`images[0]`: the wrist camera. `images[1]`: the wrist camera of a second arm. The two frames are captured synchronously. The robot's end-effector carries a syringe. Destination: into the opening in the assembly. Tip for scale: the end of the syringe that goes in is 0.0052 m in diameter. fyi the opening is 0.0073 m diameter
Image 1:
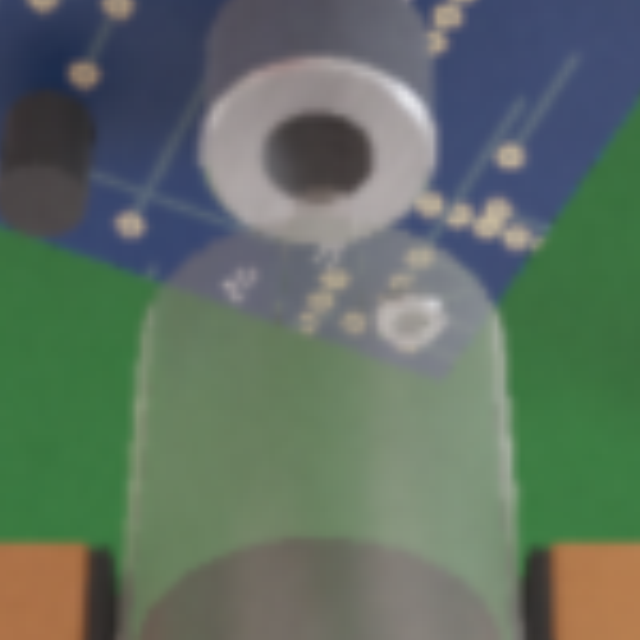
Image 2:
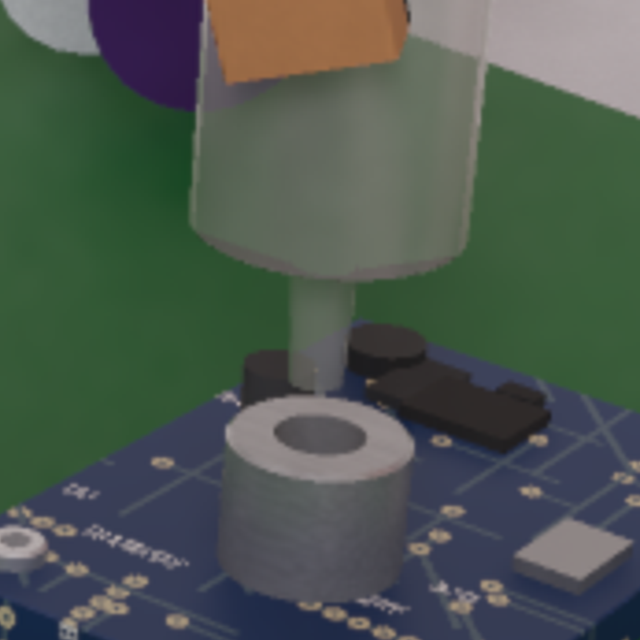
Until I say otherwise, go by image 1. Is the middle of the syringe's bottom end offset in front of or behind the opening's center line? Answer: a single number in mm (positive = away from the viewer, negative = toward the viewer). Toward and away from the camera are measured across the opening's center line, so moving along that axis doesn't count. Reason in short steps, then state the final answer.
Image 1: tip at (322, 215), opening at (318, 158)
Image 2: tip at (315, 380), opening at (320, 434)
Let g be the gap along the axis, d the offset away from image 1's camera, and s the offset to the right in image 1
s ≈ 0.3 mm
In image 1 it looks 3.4 mm out along the axis: 0.62 g + 0.79 d = 3.4
In image 2 it looks 4.1 mm out along the axis: 0.9 g + 0.05 d - 0.43 s = 4.1
Solving: g = 4.7 mm, d = 0.6 mm
Answer: 0.6
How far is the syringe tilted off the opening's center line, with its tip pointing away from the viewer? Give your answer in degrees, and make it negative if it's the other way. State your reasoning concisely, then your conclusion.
Tip at (322, 215)
30 mm back along its center line: (320, 579)
If it were straight, that would be at (320, 578)
The difference has a component of 1.1 px away from the viewer
At about 12.66 px/mm, that's 1.1 / 12.66 = 0.1 mm
Its rear end leans asin(0.1 / 30) = 0° that way
Answer: 0
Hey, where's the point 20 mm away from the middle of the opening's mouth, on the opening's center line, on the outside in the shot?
(316, 377)
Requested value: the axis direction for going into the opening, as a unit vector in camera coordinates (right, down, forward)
[0.00, -0.73, 0.69]
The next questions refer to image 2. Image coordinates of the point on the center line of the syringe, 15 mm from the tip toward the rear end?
(331, 197)
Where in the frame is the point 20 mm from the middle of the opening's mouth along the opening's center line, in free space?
(342, 192)
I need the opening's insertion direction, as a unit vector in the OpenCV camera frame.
[-0.08, 0.89, 0.44]
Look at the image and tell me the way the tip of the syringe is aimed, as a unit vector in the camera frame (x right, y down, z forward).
[-0.08, 0.89, 0.44]
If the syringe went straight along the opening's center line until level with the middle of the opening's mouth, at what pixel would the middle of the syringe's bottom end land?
(310, 435)
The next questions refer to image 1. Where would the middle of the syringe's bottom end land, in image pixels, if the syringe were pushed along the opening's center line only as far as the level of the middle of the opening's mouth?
(323, 168)
